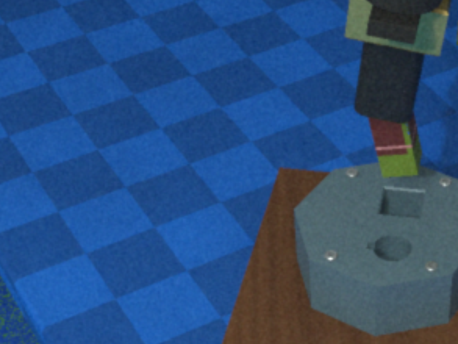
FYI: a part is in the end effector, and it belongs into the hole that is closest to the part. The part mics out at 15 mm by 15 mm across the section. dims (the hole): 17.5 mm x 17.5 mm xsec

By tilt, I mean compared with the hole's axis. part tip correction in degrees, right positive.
-12

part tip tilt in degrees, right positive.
12

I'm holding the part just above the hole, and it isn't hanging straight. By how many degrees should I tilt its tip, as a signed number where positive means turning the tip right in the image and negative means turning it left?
-12°

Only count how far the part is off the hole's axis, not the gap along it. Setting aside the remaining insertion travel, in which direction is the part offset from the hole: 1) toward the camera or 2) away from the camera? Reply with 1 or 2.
1

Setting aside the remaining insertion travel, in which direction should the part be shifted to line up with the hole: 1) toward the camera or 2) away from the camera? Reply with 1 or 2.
2

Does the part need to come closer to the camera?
No.
